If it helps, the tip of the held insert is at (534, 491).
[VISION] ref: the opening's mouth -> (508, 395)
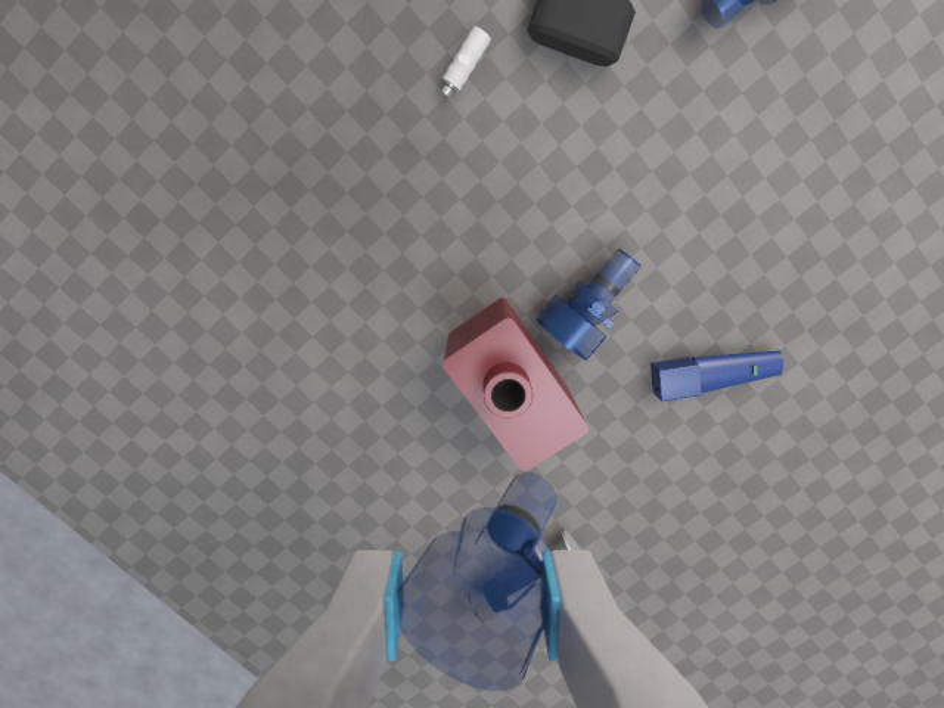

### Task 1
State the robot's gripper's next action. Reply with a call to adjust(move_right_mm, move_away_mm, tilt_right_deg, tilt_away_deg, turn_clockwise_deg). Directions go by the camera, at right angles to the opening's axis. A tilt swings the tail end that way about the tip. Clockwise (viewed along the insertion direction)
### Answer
adjust(-2.1, -4.3, 27, -7, 0)
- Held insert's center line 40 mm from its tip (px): (474, 603)
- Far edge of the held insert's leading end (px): (538, 510)
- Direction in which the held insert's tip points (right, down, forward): [0.43, -0.43, 0.79]
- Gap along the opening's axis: 69 mm
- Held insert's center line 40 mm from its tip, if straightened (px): (554, 587)
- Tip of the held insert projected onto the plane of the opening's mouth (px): (515, 404)
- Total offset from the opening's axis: 5 mm
